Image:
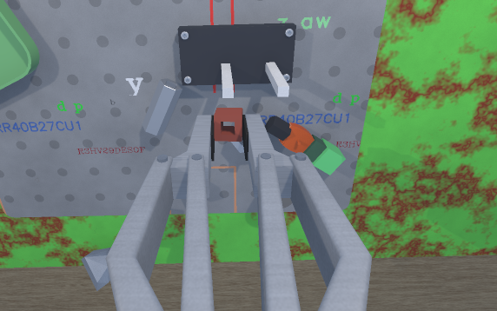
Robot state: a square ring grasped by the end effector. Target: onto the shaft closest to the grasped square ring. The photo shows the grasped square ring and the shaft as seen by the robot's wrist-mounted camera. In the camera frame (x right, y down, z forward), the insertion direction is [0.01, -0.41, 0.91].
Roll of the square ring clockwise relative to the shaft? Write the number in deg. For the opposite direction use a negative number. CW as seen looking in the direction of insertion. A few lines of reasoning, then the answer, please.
Across its leading end, its midline runs from [216, 119] to [242, 120]
Matched to the shaft, that would run from [216, 119] to [242, 120]
So it's rolled about 0°
Answer: 0

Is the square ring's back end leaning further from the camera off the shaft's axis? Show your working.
Leading end at [229, 120]
10 mm back along its center line: [228, 125]
If it were straight, that would be at [230, 127]
The difference has a component of 2.1 px nearer to the camera
At about 1.5 px/mm, that's 2.1 / 1.5 = 1.4 mm
Its back end leans asin(1.4 / 10) = 8° that way, so its leading end points further from the camera
Answer: No

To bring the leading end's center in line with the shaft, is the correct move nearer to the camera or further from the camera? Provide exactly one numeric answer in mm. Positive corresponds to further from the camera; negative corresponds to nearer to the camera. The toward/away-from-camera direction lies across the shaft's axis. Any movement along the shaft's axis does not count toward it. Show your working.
Leading end at [229, 120], shaft at [228, 93]
Gap along the axis ≈ 26.6 mm
Pushed straight on, it lands at [228, 102]
Its miss has a component of 9.8 px further from the camera
Scale that way ≈ 1.33 px/mm
Offset = 9.8 / 1.33 = 7.4 mm
Answer: -7.4

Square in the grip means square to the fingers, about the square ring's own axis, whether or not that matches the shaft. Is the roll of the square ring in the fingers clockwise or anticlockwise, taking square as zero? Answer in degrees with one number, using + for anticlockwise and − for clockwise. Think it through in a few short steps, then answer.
Across its leading end, its midline runs from [216, 119] to [242, 120]
Square in the fingers, that would run from [216, 119] to [242, 120]
So it's rolled about 0°
Answer: 0
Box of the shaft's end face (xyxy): [222, 87, 233, 98]
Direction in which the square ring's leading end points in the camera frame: [0.13, -0.29, 0.95]
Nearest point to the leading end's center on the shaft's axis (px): [229, 109]
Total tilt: 10°
